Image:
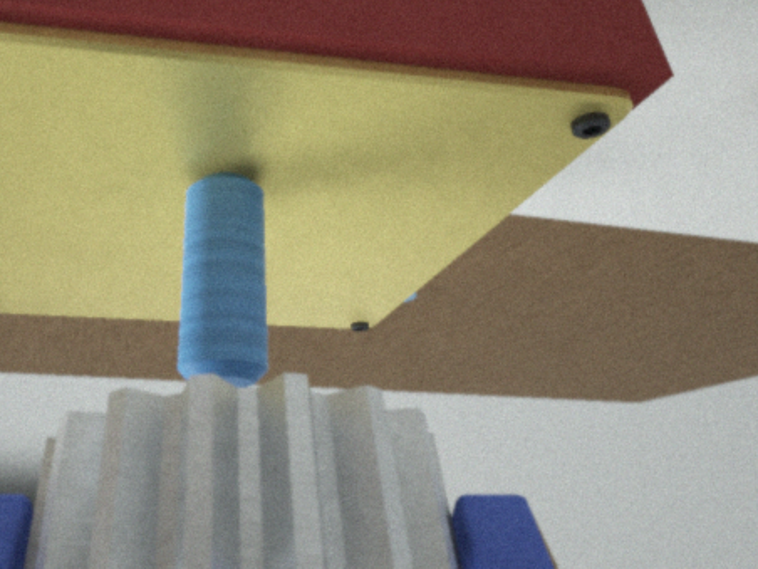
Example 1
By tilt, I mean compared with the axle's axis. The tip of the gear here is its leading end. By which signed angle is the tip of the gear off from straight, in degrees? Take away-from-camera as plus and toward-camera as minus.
+11.5°
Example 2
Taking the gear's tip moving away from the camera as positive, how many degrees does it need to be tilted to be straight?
-11.5°
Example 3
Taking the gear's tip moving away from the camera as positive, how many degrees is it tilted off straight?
11.5°
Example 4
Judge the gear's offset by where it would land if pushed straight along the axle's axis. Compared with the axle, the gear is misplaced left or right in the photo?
Right
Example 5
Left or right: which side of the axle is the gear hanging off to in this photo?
right
